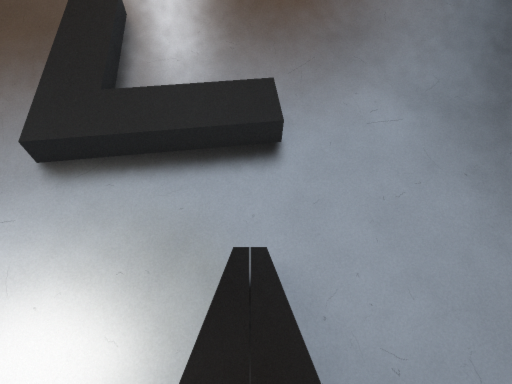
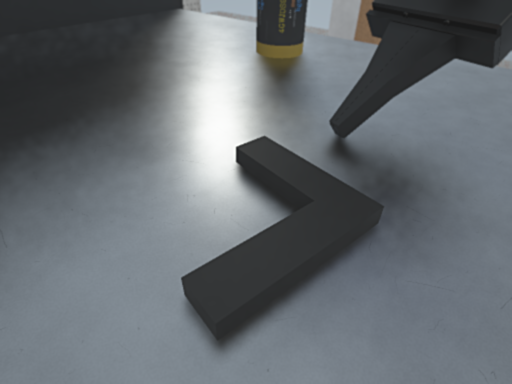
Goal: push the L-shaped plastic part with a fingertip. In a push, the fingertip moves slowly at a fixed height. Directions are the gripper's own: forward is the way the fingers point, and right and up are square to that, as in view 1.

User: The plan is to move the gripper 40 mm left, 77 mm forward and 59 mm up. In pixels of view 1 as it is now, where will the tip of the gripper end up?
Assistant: (162, 69)

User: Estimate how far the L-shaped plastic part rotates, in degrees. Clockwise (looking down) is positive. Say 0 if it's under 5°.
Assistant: -20
